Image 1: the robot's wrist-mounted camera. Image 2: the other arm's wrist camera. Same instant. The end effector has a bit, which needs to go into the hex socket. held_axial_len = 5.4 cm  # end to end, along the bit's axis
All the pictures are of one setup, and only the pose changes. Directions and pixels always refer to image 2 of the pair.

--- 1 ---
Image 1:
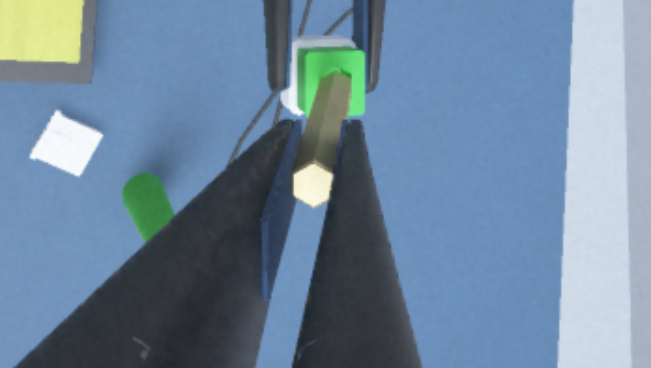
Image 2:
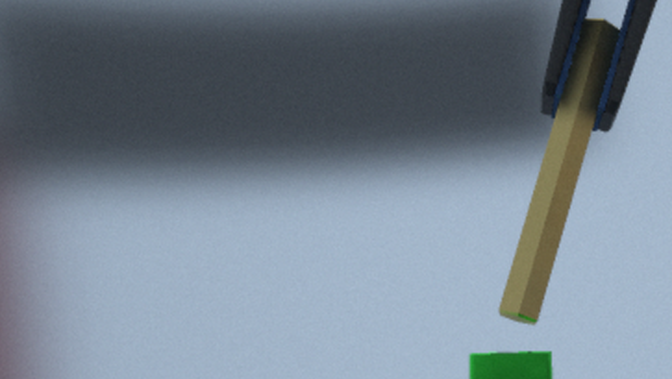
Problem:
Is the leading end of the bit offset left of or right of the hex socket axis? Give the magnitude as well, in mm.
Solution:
right, 1 mm

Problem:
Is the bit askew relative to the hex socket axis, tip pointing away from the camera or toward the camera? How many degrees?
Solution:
toward, 7°

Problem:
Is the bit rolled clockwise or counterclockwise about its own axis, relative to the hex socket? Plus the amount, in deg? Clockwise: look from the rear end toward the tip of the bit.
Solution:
counterclockwise, 1°

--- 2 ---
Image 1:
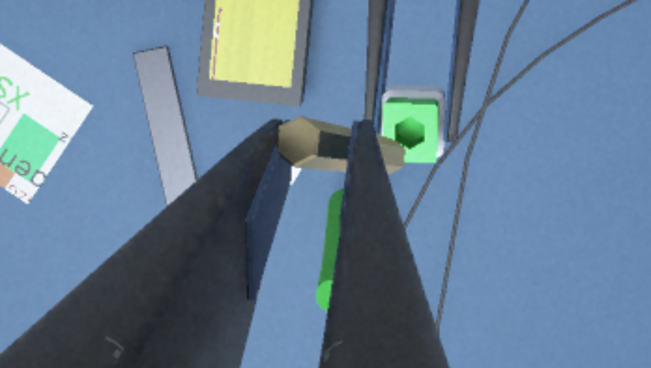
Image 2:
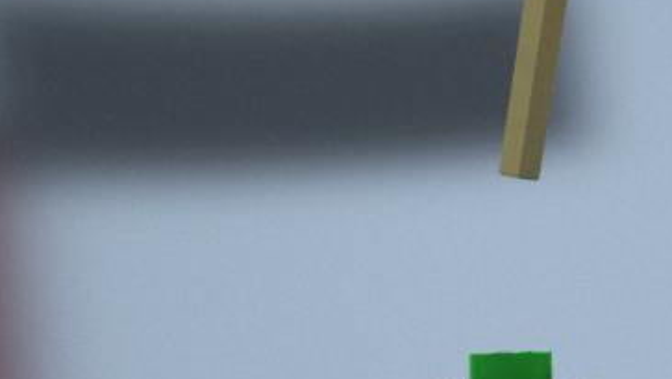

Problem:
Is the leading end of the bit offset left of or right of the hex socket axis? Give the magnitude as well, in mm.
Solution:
right, 2 mm

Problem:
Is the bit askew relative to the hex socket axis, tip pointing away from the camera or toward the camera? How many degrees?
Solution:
away, 15°

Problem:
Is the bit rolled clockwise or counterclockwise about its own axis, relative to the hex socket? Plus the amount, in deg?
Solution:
clockwise, 2°

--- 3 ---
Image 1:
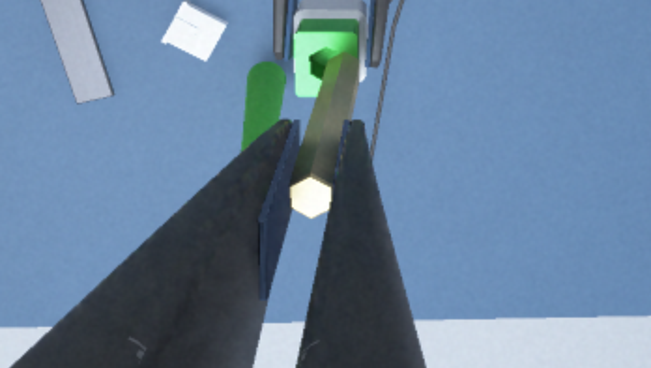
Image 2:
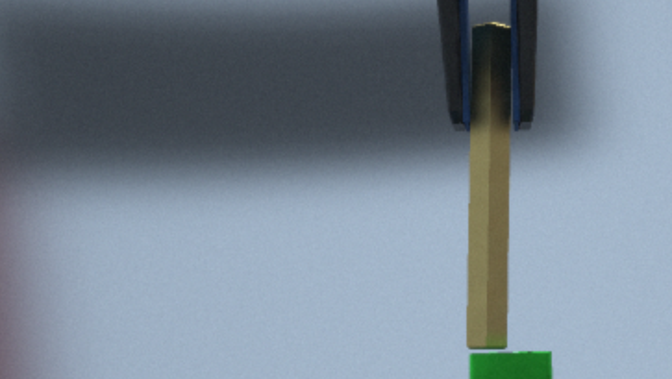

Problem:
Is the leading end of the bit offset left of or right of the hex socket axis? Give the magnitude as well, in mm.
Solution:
left, 4 mm

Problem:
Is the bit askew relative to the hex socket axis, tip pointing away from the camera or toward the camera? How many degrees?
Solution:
toward, 1°

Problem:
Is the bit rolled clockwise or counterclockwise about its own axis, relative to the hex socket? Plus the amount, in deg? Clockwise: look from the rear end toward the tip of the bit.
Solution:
0°

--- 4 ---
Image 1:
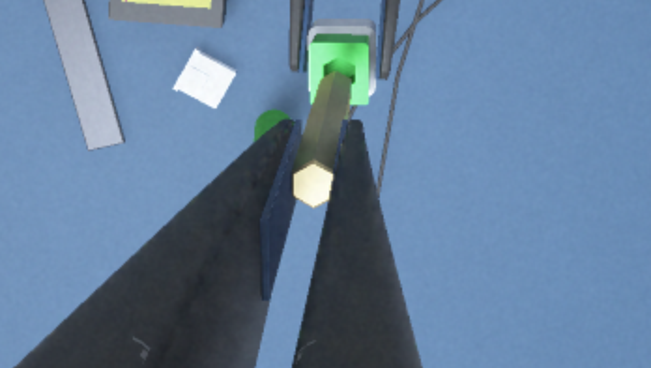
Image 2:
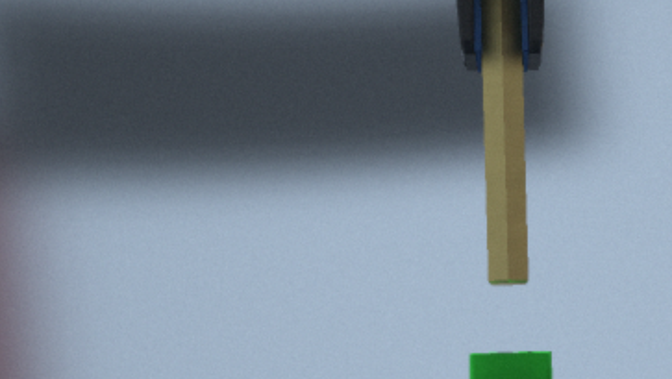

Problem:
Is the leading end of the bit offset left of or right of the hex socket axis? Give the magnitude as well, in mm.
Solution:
0 mm

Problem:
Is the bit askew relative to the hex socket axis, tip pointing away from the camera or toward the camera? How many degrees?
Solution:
0°

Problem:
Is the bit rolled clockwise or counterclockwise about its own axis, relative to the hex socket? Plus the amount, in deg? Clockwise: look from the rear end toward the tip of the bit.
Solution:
0°
